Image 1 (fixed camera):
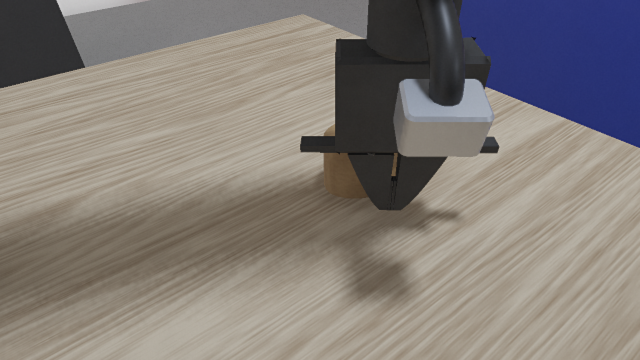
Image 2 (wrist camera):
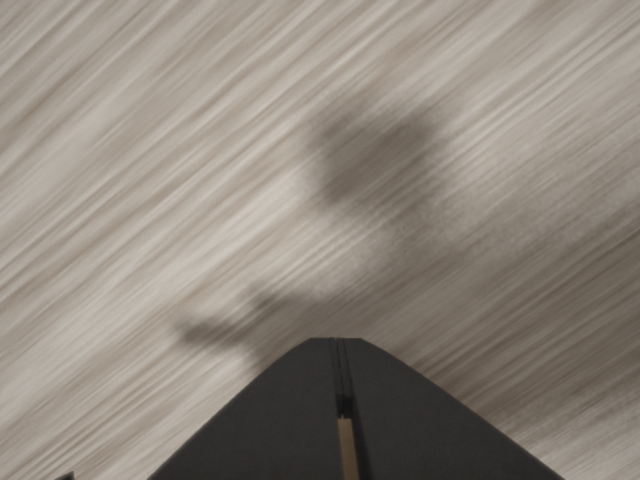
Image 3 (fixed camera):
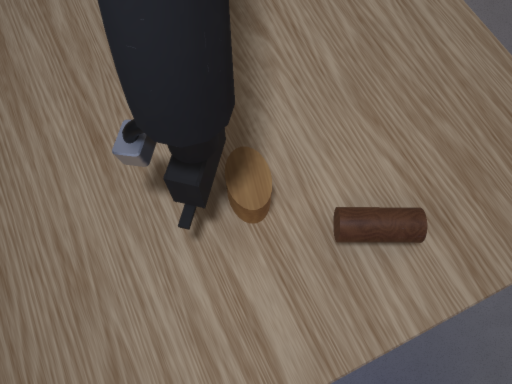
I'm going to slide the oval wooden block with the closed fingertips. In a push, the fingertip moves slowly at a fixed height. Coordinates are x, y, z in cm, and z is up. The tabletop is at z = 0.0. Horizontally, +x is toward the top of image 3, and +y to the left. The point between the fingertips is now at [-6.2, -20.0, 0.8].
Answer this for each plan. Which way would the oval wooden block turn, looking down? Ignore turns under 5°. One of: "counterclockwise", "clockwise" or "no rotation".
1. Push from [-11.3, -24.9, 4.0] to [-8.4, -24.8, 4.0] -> no rotation
